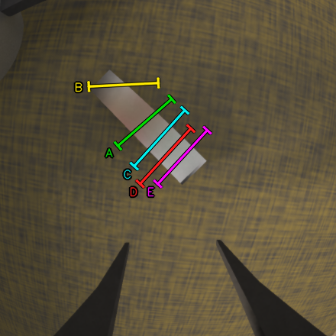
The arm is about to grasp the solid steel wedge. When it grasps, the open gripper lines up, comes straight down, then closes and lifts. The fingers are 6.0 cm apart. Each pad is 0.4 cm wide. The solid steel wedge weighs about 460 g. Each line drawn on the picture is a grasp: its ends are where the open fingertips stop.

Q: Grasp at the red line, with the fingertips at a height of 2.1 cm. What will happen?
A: It's held firmly, and lifts cleanly.
